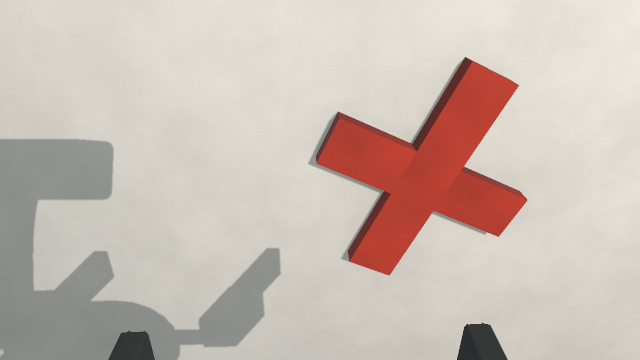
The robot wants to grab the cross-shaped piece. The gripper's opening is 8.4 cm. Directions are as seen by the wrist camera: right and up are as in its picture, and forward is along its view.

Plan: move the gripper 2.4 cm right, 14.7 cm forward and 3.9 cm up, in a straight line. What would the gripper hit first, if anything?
The cross-shaped piece

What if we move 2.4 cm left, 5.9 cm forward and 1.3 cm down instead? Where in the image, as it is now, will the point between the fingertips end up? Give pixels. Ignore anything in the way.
(255, 321)
